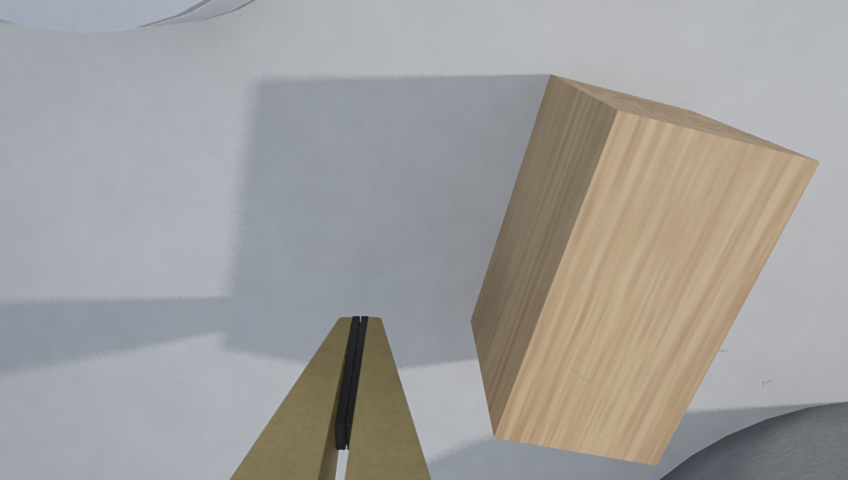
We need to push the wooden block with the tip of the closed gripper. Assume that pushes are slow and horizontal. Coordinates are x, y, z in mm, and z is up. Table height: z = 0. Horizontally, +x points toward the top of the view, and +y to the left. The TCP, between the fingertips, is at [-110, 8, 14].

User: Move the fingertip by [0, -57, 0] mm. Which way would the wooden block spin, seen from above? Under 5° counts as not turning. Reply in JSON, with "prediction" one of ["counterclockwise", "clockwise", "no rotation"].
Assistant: {"prediction": "counterclockwise"}
